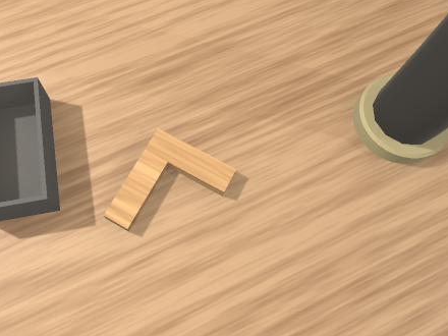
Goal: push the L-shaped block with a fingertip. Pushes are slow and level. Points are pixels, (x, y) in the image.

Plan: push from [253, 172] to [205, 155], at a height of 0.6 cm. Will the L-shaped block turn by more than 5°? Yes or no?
No
